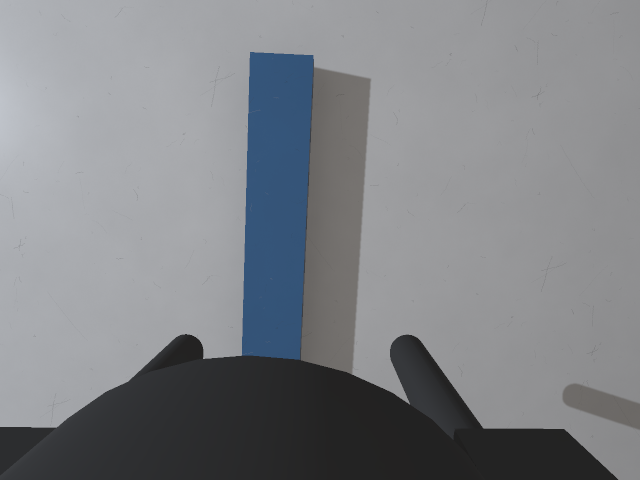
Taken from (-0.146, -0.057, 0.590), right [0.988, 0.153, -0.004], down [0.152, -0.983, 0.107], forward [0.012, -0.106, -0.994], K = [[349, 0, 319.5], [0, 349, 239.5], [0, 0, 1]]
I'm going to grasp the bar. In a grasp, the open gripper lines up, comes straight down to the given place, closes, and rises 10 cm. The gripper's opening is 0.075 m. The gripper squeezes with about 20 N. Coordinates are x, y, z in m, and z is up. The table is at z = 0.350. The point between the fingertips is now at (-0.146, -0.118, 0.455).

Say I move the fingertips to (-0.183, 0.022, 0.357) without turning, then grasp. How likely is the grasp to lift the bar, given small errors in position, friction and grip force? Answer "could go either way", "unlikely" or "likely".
could go either way

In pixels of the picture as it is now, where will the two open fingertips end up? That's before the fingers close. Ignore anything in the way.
(224, 70) and (341, 70)

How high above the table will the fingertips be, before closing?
0.007 m
